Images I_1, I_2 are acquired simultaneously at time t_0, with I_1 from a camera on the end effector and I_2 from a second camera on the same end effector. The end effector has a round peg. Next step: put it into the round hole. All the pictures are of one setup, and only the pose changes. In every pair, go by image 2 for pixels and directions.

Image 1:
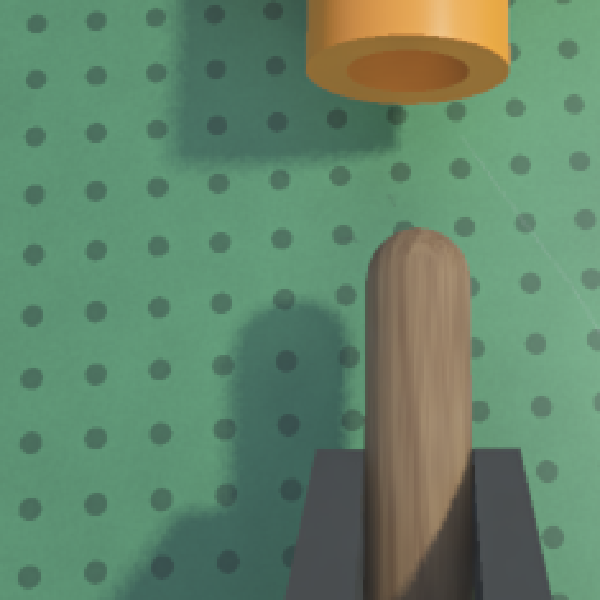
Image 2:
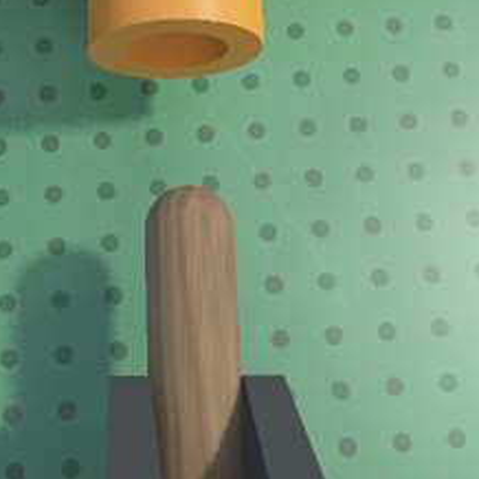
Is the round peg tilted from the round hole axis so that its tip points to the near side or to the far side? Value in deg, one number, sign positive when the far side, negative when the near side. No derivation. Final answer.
0.0
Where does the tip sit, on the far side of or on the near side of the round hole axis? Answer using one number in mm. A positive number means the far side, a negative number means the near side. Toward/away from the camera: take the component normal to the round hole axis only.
0
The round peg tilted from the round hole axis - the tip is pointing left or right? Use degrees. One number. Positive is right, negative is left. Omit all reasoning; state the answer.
0.0
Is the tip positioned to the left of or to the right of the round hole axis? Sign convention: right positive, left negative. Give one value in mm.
1
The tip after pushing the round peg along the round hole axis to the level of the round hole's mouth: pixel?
[183, 51]

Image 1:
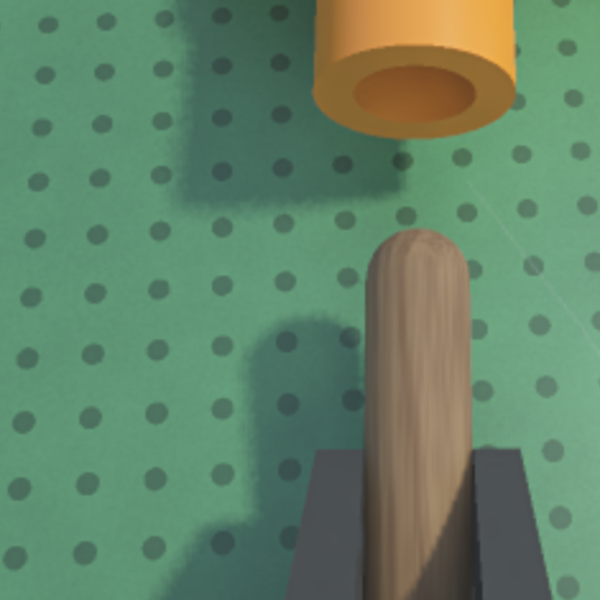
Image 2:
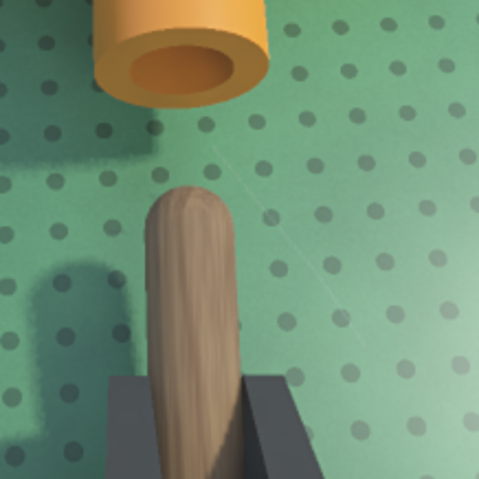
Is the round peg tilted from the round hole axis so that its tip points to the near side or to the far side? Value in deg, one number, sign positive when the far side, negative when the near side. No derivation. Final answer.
-8.4
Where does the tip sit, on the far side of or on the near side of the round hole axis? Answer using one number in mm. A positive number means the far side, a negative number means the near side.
3
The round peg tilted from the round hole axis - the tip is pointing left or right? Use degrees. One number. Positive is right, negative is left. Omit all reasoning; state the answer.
1.0
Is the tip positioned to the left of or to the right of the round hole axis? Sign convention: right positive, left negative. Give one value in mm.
0
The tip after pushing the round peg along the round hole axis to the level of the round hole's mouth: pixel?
[182, 78]

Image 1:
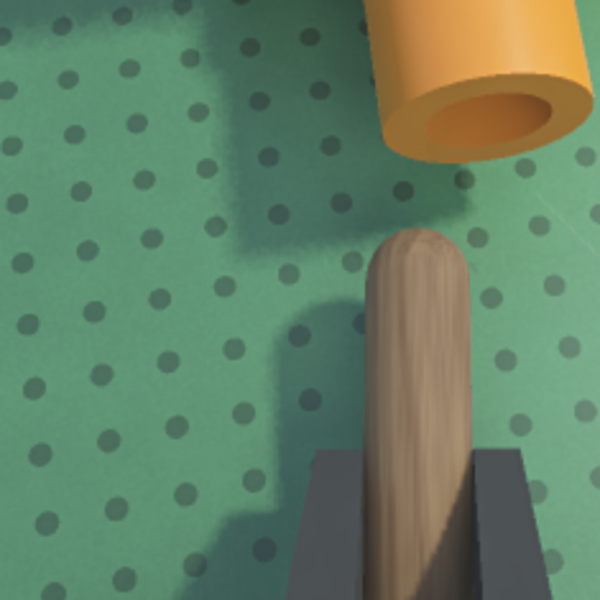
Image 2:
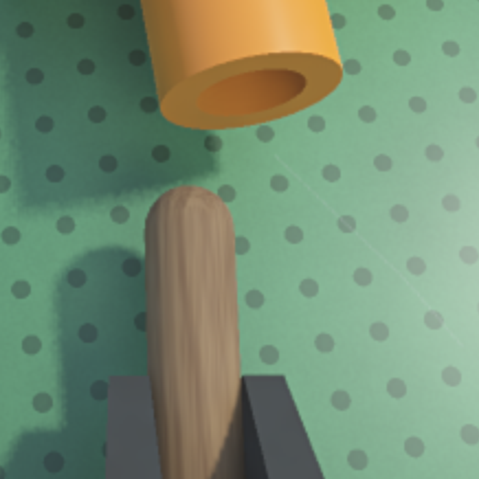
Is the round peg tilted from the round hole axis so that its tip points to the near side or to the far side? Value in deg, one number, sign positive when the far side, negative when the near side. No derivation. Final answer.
-3.9
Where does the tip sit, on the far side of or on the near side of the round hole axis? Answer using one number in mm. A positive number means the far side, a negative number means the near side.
7
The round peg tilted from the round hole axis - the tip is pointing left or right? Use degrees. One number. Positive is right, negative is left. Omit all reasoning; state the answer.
8.5
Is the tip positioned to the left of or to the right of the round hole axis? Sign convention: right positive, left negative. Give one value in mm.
-13
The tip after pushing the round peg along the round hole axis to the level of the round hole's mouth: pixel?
[175, 124]

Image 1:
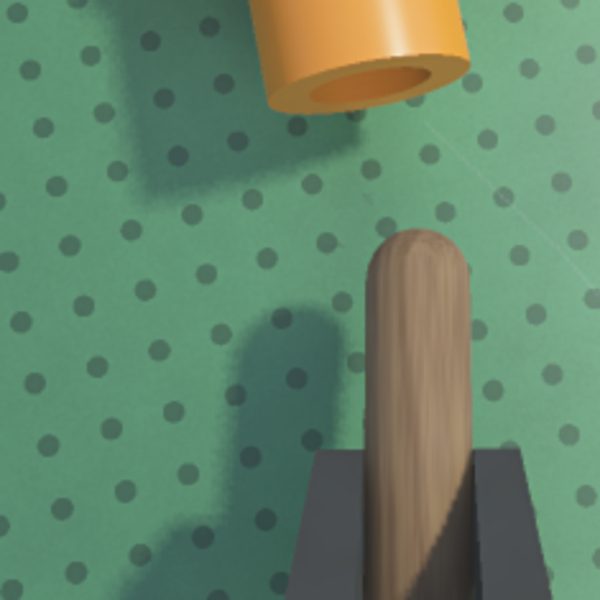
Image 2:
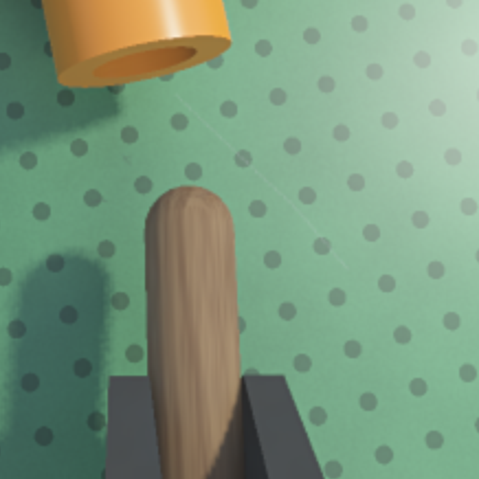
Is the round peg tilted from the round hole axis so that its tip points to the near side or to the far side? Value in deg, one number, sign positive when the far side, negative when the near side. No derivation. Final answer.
8.3
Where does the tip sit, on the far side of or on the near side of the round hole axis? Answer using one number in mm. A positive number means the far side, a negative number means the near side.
0
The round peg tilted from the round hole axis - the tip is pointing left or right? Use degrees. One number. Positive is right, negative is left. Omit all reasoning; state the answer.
10.0
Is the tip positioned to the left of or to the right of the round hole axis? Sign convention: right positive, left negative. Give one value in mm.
3
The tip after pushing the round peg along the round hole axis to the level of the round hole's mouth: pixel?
[160, 59]
